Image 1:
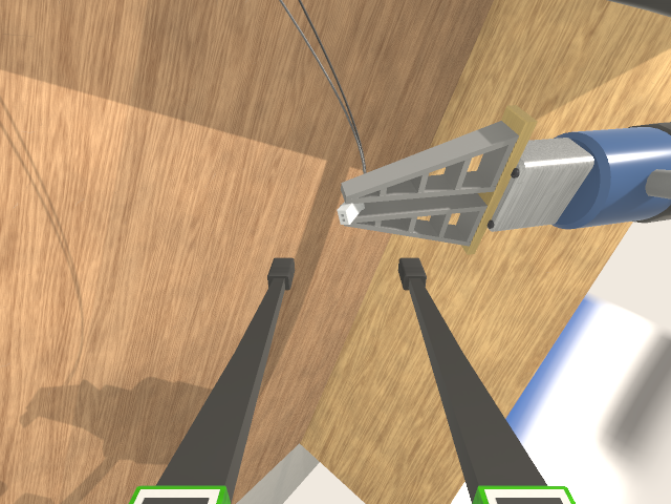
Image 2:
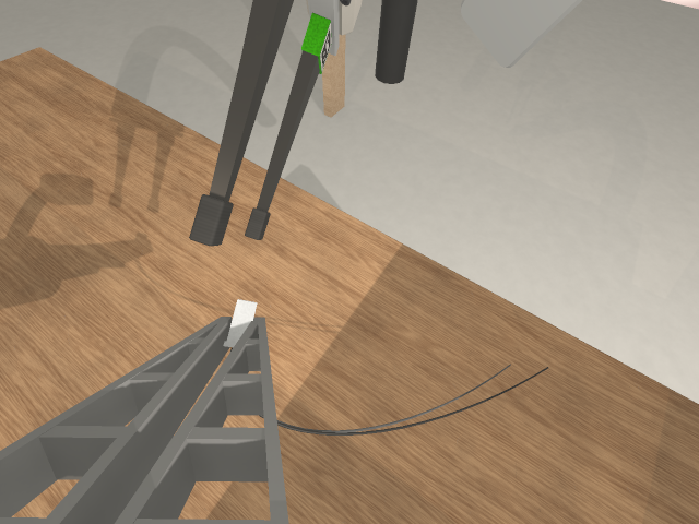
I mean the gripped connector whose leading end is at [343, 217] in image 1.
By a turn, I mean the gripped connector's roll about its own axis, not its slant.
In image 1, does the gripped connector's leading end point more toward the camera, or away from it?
Toward
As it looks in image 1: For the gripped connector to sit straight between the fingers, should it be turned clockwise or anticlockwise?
Clockwise
